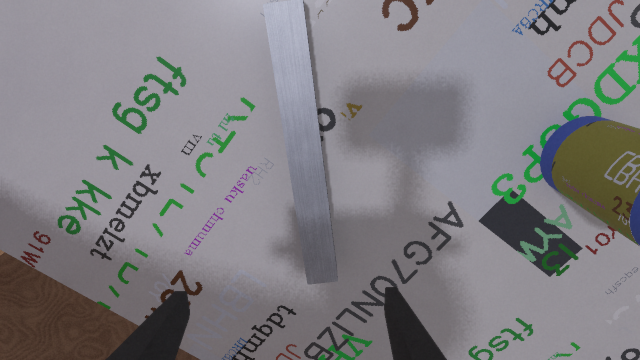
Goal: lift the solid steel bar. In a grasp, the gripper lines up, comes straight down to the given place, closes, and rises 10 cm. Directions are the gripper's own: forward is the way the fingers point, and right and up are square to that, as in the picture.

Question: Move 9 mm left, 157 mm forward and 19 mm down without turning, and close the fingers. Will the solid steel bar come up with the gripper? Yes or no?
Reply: Yes

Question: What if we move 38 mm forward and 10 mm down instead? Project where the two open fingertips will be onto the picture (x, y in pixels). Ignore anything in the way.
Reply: (219, 261) and (368, 259)
